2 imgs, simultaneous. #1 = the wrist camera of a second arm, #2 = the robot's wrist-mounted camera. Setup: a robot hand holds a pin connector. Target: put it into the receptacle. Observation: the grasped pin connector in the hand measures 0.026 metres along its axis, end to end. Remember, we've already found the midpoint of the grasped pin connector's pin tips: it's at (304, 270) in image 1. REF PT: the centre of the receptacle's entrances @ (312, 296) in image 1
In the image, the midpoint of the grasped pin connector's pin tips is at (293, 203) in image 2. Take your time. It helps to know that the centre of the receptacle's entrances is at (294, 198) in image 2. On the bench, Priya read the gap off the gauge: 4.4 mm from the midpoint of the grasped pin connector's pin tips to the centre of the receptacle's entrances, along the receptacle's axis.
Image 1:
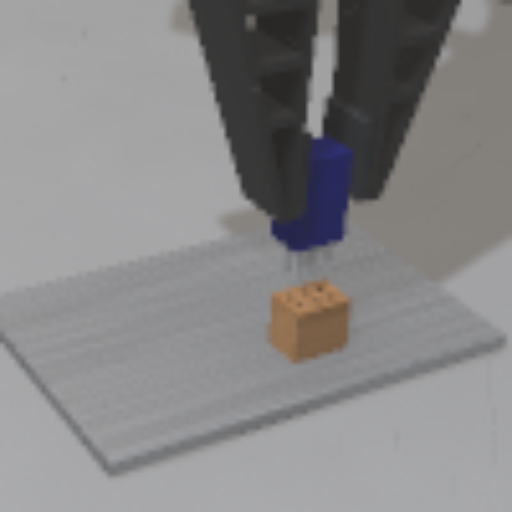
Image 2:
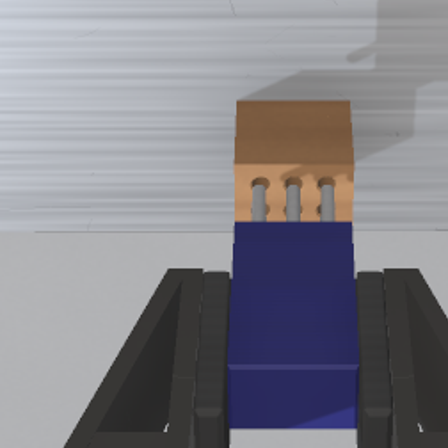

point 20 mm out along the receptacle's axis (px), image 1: (321, 206)
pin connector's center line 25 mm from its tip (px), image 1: (314, 155)
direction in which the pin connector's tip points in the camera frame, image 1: [-0.03, 0.85, 0.53]
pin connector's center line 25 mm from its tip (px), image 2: (293, 387)
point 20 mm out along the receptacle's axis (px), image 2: (295, 334)
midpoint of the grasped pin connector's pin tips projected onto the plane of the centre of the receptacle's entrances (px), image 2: (292, 176)
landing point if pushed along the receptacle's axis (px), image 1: (303, 289)
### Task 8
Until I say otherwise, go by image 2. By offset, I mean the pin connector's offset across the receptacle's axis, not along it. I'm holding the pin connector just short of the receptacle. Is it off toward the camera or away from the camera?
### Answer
It's off toward the camera.
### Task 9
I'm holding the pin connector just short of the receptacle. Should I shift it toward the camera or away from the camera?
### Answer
I should shift it away from the camera.
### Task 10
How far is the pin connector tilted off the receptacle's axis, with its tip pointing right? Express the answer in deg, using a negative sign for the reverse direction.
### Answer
0.5
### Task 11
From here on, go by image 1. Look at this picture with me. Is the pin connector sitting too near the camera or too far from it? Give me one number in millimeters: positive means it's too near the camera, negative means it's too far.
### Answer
-2.3 mm
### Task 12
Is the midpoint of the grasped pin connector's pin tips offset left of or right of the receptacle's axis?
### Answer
left
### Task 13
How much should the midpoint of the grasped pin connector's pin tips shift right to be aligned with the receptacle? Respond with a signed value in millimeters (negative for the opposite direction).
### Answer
1.9
